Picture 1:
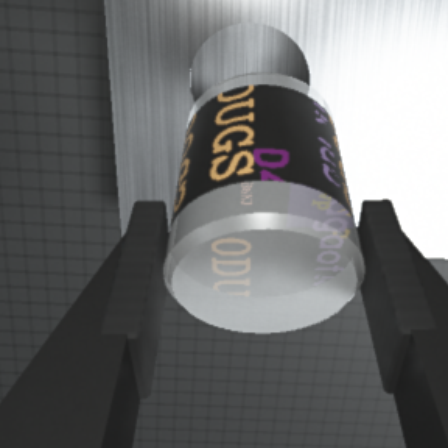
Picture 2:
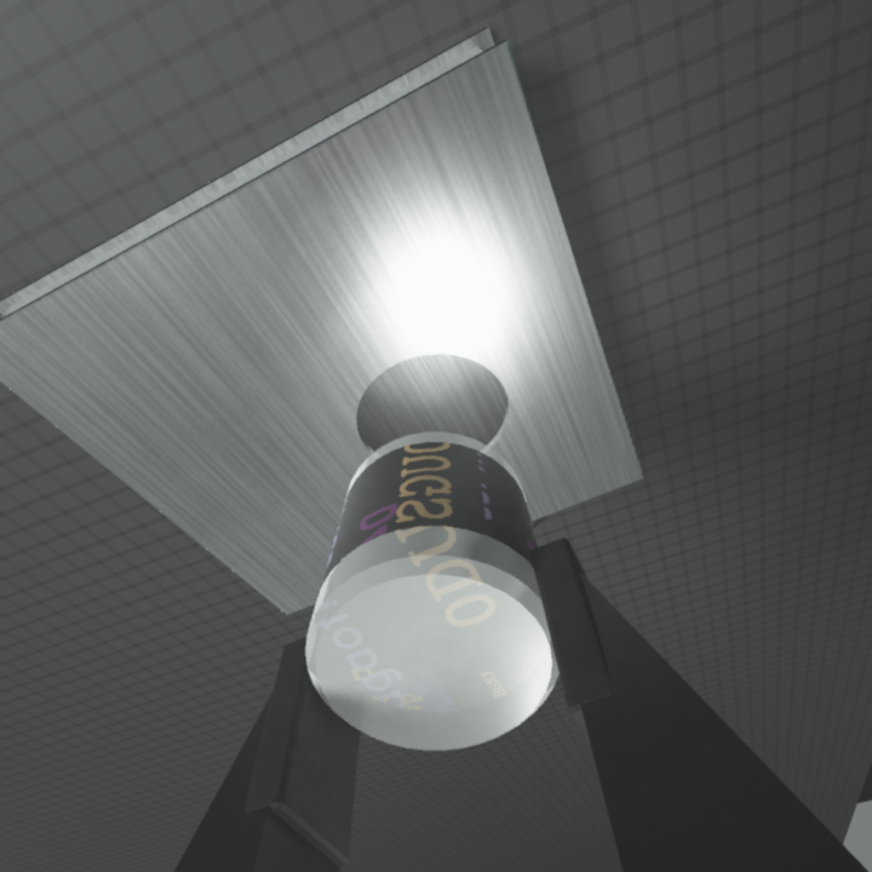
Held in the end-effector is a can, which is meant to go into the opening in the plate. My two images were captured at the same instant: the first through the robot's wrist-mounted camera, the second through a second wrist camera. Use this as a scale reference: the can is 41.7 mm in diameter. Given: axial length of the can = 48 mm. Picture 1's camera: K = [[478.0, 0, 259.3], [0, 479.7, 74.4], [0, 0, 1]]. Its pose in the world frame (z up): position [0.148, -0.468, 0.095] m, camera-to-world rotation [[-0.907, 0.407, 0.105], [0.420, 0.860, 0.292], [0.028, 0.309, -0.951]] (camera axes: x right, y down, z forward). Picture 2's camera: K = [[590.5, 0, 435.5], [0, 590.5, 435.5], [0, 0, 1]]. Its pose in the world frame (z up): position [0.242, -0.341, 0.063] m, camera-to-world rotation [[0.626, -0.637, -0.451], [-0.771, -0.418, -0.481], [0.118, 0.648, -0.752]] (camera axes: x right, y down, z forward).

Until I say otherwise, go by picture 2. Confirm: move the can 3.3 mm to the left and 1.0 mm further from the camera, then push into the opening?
Not yet. That move goes the wrong way. Swing the can's rear end 4.9° to the right and 16.9° further from the camera, pivoting on its leading end. Shift the can 3.3 mm to the right and 1.0 mm further from the camera. Then push it straight in.
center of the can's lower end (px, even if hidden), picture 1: [260, 127]
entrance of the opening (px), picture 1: [250, 82]
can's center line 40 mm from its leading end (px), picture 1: [263, 250]
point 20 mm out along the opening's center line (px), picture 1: [250, 103]
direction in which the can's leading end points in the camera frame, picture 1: [-0.01, -0.58, 0.81]
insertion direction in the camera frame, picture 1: [-0.03, -0.31, 0.95]
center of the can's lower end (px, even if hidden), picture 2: [435, 509]
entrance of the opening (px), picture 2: [433, 418]
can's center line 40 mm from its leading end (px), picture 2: [434, 631]
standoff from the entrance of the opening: 34.2 mm
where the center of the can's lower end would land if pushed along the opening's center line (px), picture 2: [421, 417]
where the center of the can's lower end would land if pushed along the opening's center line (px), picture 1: [258, 87]
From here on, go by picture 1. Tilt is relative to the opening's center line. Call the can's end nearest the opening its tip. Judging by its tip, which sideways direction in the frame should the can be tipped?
Left
